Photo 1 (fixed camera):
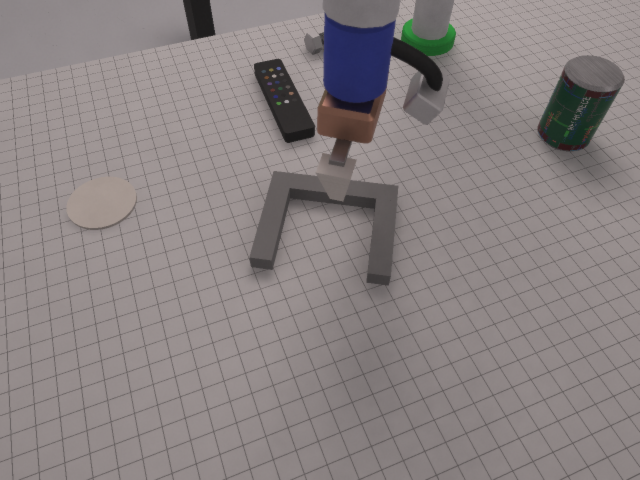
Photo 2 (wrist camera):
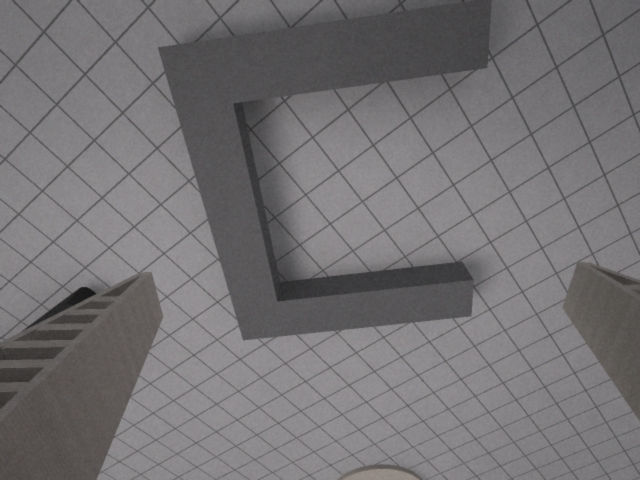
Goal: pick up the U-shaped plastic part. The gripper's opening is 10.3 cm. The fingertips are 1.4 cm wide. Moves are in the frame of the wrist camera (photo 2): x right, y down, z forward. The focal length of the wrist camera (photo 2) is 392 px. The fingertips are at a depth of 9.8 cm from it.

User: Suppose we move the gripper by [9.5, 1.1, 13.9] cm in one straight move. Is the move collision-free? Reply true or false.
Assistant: false

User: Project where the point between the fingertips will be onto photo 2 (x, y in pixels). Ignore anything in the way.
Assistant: [495, 279]

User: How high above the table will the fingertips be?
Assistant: 0.7 cm

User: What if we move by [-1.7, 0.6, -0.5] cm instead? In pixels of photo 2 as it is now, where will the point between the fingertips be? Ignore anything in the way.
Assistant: [295, 319]

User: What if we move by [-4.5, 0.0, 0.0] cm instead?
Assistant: [182, 290]
